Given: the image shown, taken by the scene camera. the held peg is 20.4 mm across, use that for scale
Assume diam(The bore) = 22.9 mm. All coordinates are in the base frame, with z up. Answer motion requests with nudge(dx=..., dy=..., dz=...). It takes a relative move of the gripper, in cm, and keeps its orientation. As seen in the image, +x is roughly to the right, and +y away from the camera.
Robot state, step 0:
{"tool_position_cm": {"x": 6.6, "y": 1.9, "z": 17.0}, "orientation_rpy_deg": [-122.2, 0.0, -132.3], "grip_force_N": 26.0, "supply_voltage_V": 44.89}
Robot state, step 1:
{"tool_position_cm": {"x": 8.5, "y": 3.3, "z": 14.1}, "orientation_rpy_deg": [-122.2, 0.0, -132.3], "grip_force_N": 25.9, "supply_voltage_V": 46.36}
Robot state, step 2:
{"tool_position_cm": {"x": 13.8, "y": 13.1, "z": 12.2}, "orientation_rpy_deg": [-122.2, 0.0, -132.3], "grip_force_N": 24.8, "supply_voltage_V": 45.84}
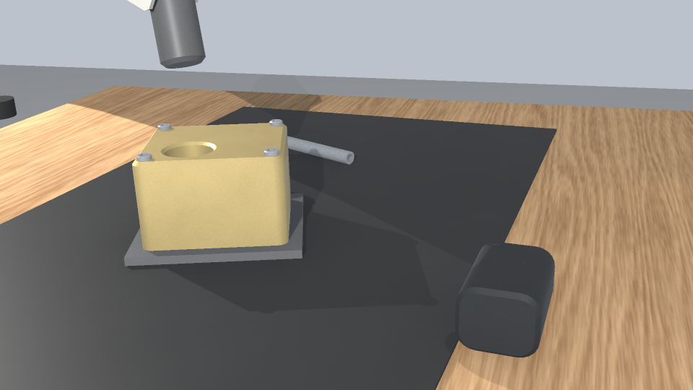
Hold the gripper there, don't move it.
nudge(dx=0.0, dy=0.0, dz=0.0)
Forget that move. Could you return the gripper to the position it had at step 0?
nudge(dx=-7.2, dy=-11.2, dz=4.8)
